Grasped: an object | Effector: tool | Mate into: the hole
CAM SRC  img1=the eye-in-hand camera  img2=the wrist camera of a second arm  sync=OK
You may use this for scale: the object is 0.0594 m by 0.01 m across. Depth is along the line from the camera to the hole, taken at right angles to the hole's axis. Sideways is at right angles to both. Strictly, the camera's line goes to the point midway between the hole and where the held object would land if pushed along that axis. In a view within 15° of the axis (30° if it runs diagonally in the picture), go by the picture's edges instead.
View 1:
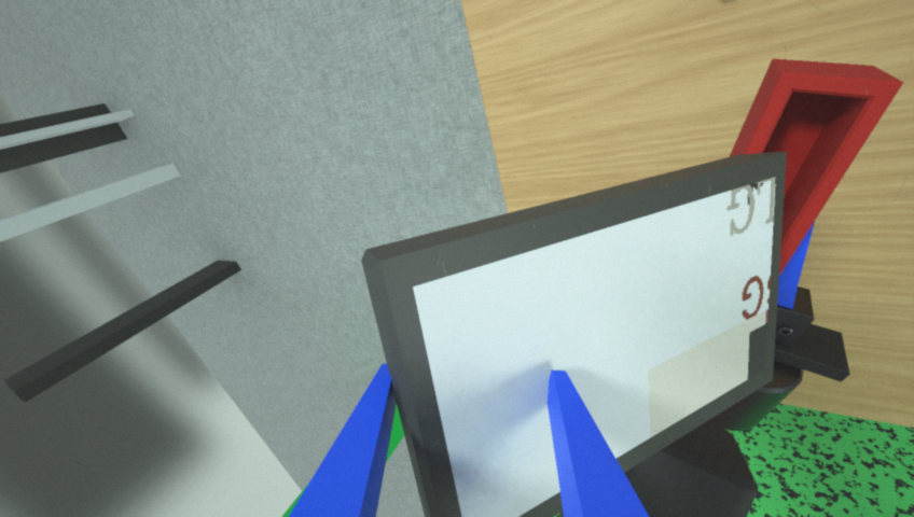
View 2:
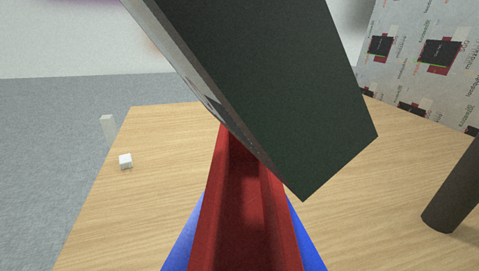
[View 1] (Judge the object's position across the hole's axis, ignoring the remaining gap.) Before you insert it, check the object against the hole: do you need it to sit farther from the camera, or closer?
Closer
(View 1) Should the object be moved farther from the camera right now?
No
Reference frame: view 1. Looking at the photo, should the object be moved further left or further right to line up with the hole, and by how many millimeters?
Further right, 3.0 mm
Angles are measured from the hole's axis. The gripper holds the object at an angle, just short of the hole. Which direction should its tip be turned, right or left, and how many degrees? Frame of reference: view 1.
Left, 29.9 degrees
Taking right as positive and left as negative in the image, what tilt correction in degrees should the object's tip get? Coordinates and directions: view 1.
-29.9°
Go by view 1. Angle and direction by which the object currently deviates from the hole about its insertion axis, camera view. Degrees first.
22.6° counterclockwise
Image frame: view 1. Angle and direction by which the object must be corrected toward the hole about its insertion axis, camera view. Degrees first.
22.6° clockwise
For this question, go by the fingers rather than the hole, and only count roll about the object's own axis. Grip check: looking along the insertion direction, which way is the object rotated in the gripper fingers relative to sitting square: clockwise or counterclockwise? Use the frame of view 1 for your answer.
Counterclockwise
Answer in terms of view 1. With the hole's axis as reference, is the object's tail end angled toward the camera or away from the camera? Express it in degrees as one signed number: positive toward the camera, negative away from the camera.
17.8
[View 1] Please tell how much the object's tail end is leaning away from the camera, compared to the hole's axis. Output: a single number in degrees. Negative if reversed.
-17.8
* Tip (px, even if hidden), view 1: (759, 269)
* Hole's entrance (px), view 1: (765, 213)
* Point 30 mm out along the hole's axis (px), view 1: (775, 269)
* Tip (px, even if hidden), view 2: (246, 119)
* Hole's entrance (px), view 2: (244, 169)
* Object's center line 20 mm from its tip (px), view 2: (190, 41)
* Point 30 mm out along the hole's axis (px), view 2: (246, 71)
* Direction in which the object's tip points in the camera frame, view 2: [0.56, 0.73, 0.40]
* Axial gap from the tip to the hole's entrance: 20.5 mm
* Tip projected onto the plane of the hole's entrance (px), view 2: (244, 184)
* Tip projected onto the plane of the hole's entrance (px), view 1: (754, 233)
